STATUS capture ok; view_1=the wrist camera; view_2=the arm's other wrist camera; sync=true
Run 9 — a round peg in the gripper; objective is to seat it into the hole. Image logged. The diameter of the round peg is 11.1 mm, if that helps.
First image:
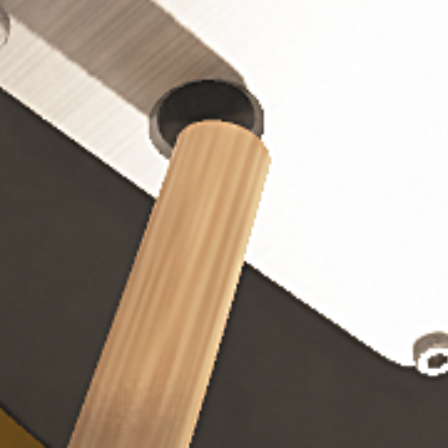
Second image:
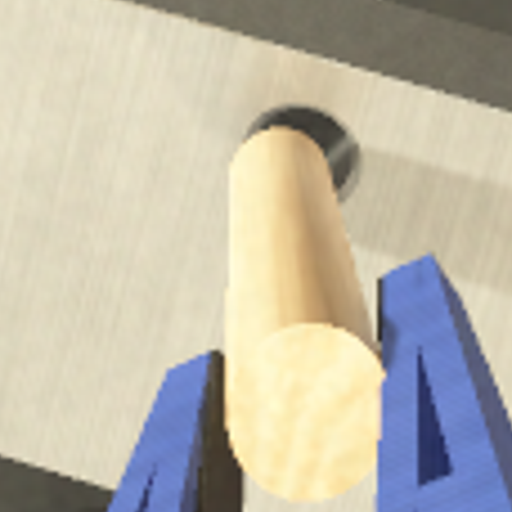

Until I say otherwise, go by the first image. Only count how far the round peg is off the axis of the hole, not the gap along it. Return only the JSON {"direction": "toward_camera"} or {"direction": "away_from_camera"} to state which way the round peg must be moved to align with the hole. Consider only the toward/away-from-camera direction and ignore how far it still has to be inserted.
{"direction": "toward_camera"}
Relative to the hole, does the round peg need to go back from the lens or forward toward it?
Forward toward the lens, 1 mm.
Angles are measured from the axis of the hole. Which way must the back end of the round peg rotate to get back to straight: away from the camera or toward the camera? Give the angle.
Toward the camera, 8.9°
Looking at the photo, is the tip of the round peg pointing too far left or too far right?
It's pointing too far right.
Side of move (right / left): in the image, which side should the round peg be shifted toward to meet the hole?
Left
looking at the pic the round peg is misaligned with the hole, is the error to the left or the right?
to the right
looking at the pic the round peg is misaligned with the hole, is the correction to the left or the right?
to the left
